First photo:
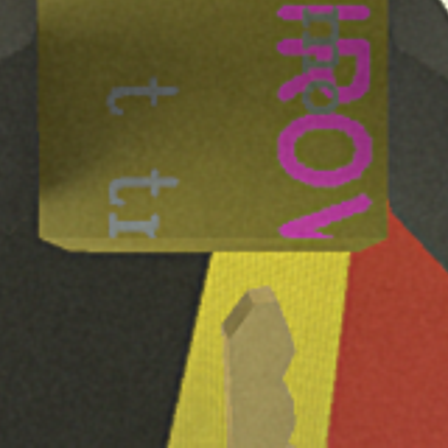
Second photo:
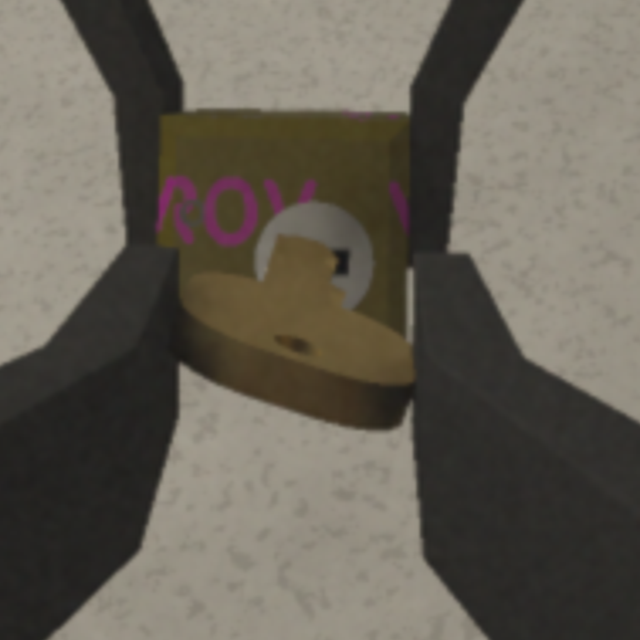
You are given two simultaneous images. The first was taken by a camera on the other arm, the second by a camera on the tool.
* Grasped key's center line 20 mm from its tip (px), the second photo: (302, 295)
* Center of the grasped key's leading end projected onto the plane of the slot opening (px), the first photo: (261, 193)
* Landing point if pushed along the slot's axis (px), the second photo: (315, 240)
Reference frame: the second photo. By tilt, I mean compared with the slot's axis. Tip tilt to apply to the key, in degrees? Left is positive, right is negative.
-2°
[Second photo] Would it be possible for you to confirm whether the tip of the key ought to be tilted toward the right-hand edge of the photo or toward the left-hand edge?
It ought to be tilted toward the right-hand edge.
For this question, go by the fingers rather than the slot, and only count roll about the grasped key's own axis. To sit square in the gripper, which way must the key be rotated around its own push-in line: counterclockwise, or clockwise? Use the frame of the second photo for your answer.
It must be rotated counterclockwise, by 17 degrees.
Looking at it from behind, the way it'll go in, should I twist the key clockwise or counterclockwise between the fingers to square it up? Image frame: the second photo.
counterclockwise
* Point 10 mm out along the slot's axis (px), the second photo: (308, 274)
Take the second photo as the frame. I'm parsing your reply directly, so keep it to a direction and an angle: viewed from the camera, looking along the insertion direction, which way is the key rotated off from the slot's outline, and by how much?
clockwise 17°
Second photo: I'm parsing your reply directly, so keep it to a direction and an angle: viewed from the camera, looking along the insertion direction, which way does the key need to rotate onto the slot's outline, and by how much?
counterclockwise 17°
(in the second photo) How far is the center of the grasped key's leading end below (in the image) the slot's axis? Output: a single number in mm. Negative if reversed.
-3
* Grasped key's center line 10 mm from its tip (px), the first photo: (266, 389)
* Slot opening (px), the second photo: (314, 261)
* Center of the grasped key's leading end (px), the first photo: (262, 295)
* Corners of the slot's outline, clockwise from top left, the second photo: (279, 247), (349, 249), (349, 276), (278, 274)
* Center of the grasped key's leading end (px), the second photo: (309, 251)
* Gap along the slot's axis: 10 mm
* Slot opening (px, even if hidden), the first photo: (260, 183)
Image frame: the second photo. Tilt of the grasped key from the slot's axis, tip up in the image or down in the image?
Up
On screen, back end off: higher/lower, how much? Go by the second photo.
Lower, 4°
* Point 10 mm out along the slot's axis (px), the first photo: (261, 280)
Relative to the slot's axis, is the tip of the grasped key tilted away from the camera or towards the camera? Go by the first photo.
Towards
